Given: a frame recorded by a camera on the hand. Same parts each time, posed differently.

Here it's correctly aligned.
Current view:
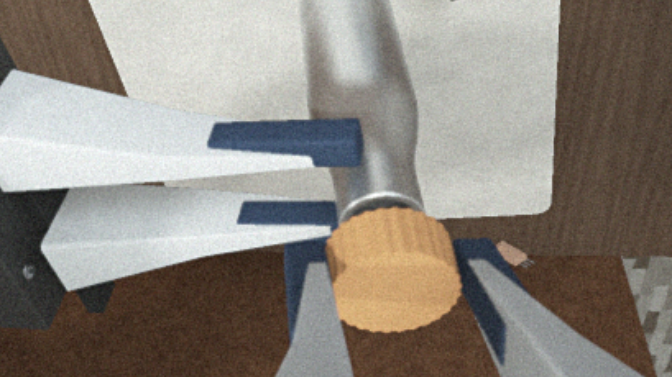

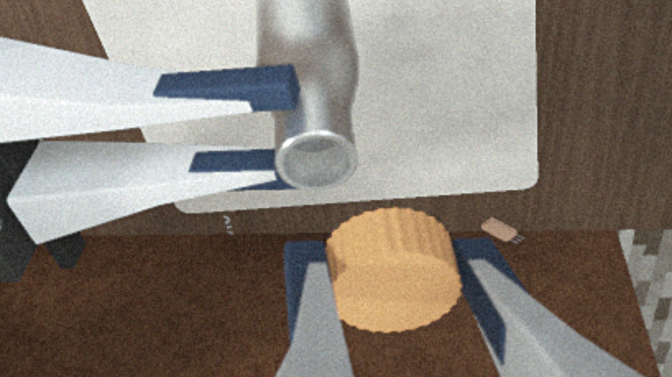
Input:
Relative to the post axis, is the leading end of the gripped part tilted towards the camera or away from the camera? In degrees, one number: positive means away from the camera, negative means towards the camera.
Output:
0
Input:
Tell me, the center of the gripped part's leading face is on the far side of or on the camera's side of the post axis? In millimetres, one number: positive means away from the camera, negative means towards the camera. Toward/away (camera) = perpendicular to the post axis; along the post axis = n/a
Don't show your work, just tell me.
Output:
+5.5
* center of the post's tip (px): [316, 163]
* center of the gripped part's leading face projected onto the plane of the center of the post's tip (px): [373, 172]
